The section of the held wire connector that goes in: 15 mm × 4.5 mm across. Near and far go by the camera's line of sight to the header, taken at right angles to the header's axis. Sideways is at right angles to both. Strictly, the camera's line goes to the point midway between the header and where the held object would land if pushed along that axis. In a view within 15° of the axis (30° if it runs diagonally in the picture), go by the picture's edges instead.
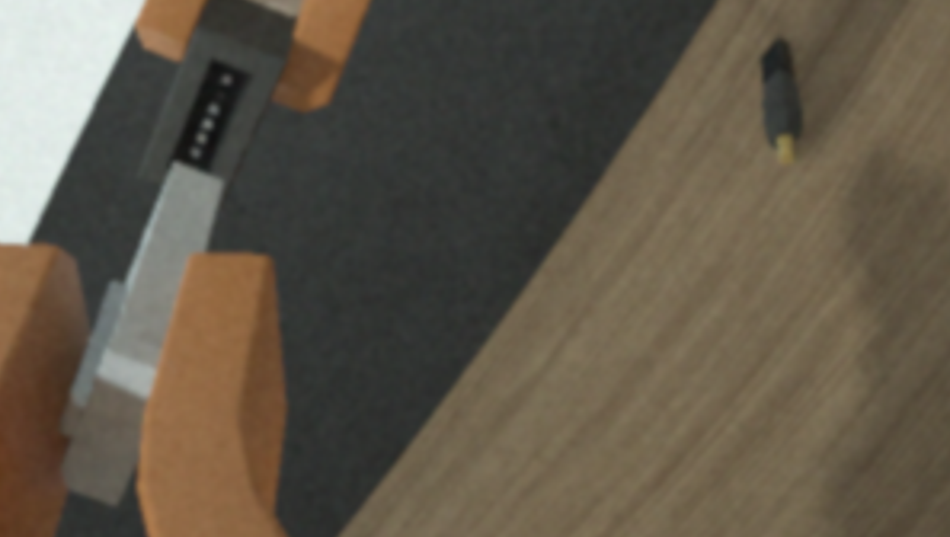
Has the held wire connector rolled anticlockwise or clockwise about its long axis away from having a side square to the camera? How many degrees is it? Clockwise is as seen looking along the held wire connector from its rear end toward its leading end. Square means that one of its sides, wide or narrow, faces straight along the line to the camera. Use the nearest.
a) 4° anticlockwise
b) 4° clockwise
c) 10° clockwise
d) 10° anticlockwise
b

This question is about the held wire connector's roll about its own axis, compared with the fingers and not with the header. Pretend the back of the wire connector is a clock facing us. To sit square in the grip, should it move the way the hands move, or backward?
It should move backward, 24°.

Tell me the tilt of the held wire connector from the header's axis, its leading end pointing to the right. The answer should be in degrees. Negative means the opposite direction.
0

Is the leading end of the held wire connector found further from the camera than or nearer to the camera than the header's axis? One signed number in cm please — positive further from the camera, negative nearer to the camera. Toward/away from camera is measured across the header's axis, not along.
0.01

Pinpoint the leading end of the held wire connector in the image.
[173, 231]

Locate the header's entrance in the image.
[208, 124]

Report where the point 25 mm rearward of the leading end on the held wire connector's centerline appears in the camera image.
[111, 434]

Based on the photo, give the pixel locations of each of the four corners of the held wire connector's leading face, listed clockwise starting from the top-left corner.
[175, 160], [223, 179], [171, 296], [127, 279]

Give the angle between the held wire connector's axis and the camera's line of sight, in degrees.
39°

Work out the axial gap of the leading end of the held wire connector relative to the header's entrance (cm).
1.91 cm

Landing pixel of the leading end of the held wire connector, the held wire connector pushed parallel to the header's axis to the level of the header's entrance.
[207, 125]
